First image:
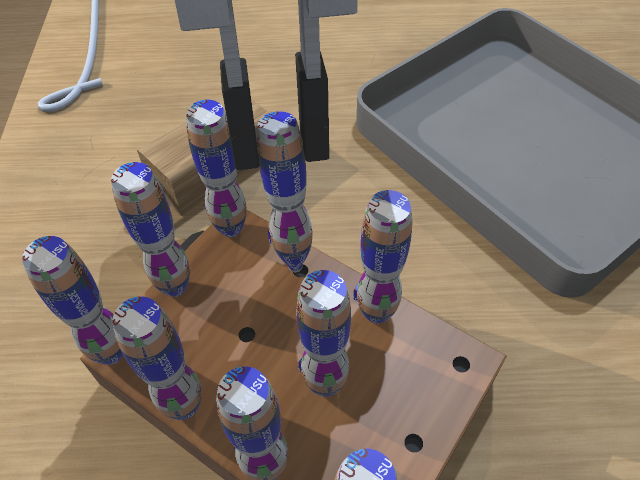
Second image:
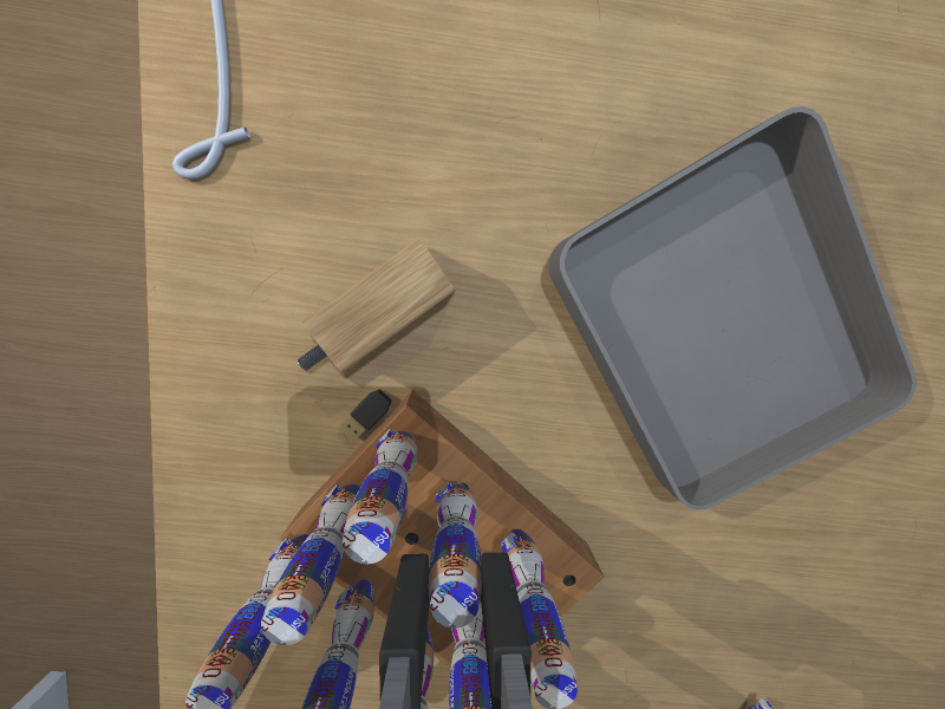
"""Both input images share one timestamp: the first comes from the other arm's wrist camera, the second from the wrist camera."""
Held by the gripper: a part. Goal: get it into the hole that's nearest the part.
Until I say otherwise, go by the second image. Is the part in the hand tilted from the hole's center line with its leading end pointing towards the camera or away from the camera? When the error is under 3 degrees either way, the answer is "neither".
Away

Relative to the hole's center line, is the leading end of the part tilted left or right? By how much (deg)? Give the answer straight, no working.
Right, 1 degree

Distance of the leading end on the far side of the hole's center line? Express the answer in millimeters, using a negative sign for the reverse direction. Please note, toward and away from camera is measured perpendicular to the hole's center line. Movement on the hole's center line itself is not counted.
-1

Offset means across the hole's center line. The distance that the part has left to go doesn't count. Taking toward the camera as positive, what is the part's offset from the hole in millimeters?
1 mm

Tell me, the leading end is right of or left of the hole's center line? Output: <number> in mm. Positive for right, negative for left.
-2
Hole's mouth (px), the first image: [300, 270]
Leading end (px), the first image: [295, 267]
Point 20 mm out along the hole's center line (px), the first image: [298, 246]
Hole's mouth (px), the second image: [461, 489]
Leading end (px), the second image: [458, 488]
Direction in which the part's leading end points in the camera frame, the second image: [0.00, -0.04, 1.00]
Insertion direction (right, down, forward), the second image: [-0.02, -0.17, 0.98]
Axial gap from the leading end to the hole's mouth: 2 mm
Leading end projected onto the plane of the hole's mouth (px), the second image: [457, 487]
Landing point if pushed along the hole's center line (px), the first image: [295, 269]

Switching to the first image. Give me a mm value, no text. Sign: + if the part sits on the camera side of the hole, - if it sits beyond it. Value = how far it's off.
-1

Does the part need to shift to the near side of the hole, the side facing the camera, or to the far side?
near
